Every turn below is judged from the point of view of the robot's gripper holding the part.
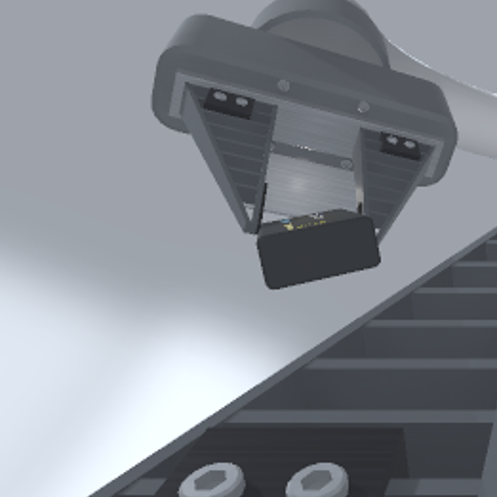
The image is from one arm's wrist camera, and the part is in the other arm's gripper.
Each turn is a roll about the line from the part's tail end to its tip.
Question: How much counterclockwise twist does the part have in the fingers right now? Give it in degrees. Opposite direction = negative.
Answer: -23
